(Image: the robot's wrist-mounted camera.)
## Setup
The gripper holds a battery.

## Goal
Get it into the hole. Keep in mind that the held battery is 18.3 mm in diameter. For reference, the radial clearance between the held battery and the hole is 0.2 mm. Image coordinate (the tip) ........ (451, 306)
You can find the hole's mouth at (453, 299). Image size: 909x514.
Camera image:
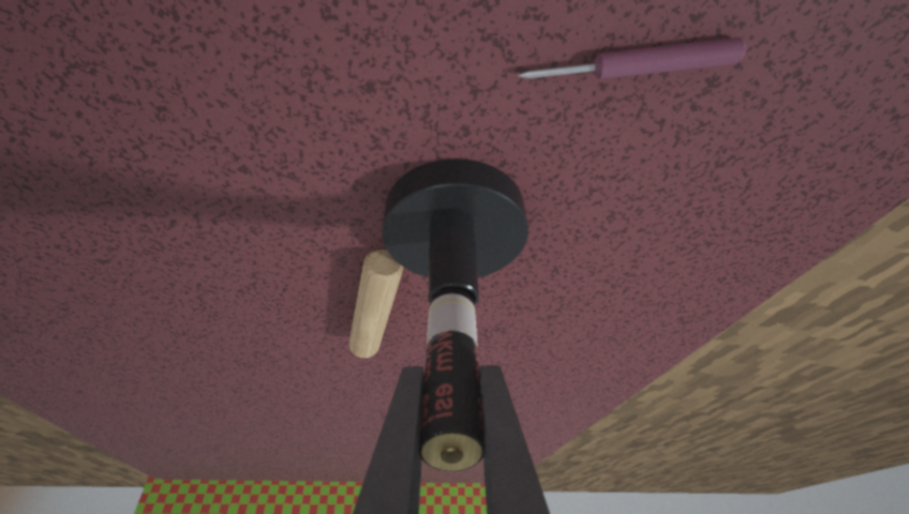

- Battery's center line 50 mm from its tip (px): (451, 407)
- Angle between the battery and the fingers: 0°
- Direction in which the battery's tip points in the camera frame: [-0.01, -0.52, 0.85]
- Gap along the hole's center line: 4.9 mm
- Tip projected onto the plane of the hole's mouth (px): (451, 295)
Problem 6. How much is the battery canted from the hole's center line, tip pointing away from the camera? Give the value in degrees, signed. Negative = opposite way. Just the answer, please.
+20
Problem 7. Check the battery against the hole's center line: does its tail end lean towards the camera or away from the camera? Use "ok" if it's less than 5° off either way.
Towards
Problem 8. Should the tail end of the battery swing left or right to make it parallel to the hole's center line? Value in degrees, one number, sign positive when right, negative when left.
+1
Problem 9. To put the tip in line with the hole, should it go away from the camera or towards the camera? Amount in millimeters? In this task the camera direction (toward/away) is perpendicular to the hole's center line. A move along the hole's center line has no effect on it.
Away, 2.4 mm
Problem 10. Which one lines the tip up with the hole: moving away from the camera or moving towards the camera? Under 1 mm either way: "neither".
Away
